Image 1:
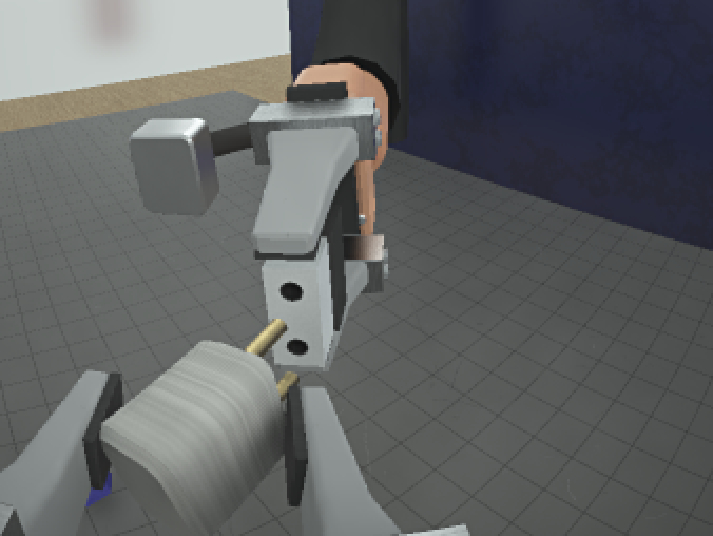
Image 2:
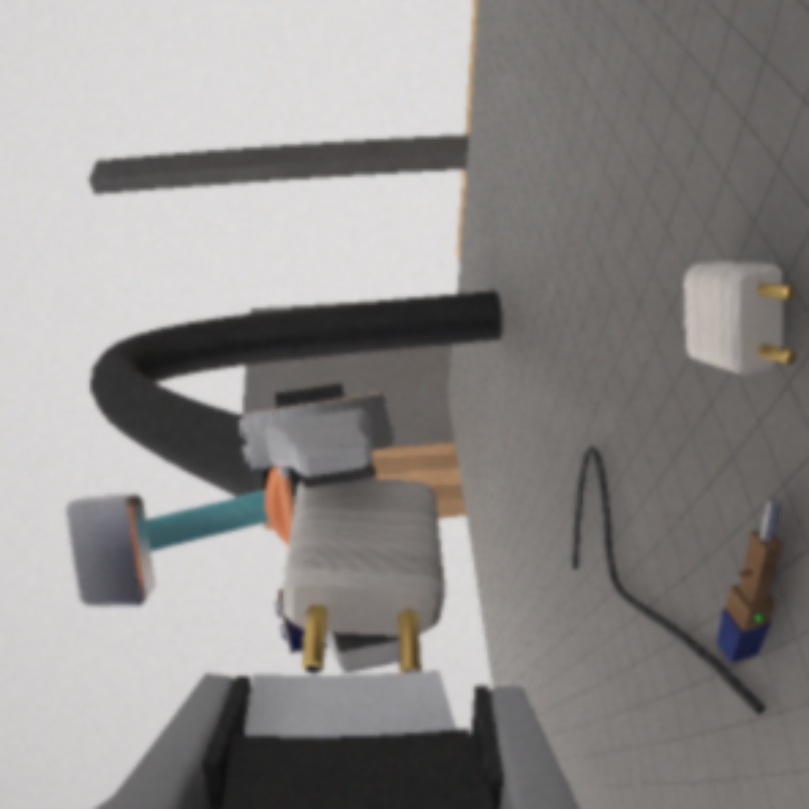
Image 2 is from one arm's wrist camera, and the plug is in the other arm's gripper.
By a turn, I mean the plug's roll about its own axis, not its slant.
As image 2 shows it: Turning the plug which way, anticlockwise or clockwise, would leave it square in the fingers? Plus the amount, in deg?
anticlockwise, 17°

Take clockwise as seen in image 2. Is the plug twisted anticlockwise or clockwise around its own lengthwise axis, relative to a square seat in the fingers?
clockwise

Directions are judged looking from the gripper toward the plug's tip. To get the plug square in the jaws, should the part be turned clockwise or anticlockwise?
clockwise
